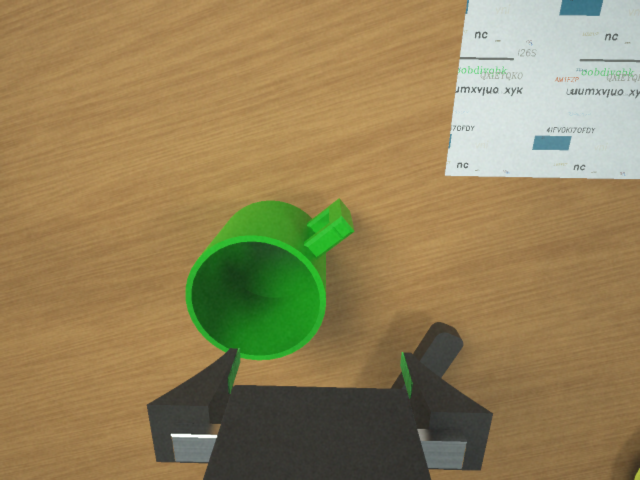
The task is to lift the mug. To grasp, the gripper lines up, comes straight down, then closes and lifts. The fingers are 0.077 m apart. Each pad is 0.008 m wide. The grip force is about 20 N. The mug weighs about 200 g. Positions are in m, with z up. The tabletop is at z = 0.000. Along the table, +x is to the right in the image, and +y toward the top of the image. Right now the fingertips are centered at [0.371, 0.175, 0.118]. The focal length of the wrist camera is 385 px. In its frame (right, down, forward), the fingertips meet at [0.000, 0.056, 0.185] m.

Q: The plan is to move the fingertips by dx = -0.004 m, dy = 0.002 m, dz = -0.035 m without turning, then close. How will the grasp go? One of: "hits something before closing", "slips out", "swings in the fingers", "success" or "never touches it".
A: never touches it

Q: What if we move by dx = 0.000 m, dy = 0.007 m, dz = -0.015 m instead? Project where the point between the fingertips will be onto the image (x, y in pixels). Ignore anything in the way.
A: [320, 327]

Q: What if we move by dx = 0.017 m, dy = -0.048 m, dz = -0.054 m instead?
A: [347, 366]

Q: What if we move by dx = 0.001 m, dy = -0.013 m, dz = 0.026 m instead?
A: [322, 420]

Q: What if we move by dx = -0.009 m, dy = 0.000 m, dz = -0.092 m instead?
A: [309, 274]
